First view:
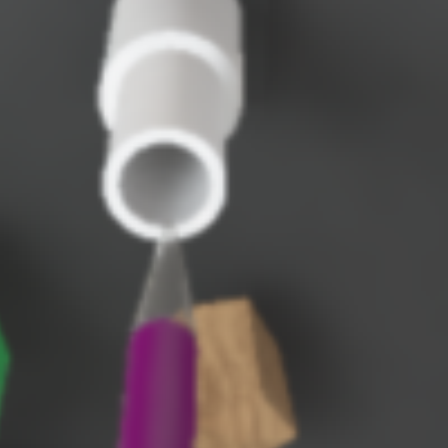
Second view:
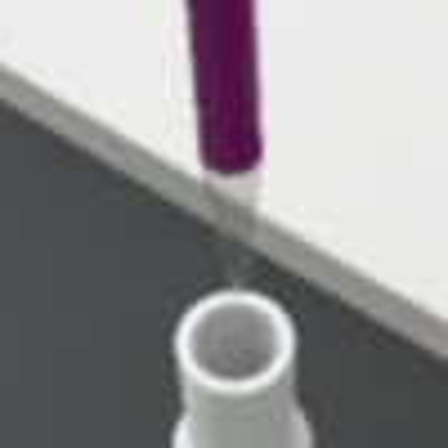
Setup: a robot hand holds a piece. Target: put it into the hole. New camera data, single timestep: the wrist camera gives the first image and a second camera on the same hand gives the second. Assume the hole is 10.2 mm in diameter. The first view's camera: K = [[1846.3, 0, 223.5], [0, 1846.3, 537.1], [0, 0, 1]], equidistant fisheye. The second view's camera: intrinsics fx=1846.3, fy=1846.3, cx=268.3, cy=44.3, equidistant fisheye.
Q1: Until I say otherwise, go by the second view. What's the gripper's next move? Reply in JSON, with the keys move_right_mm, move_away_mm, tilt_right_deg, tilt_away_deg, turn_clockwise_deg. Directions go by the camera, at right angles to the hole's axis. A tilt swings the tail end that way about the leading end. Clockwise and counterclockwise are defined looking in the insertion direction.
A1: {"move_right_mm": -1.0, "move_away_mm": 0.0, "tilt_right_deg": 0, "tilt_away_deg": 0, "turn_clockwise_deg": 0}
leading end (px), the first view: (171, 226)
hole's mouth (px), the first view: (164, 185)
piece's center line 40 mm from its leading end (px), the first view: (158, 429)
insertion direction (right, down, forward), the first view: [0.00, -0.57, 0.82]
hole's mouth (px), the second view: (235, 341)
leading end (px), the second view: (240, 292)
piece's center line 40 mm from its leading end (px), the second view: (224, 59)
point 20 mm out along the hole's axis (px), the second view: (227, 245)
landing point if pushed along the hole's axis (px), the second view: (243, 341)
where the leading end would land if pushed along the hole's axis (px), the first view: (173, 184)
